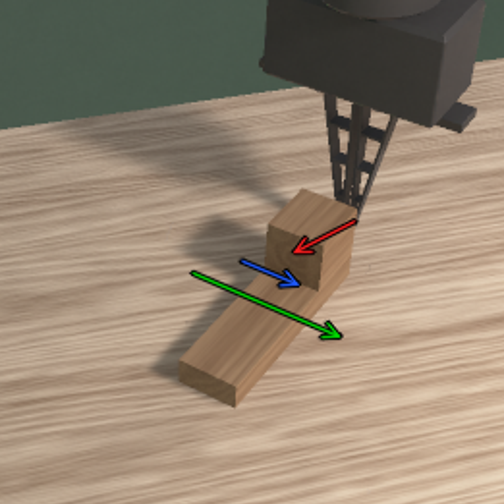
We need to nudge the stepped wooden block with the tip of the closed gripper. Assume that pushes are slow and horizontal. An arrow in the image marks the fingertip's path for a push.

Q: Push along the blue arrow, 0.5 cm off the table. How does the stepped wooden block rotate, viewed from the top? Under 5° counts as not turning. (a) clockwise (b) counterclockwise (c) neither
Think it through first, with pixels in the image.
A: The push goes from [242, 261] to [297, 284].
In the image, it goes mostly right.
The center of mass is at [285, 285]. Projected to the push's height, it's at [283, 301].
The push's line passes above the center of mass.
Pushing right, above the center of mass, turns it clockwise.
Answer: a
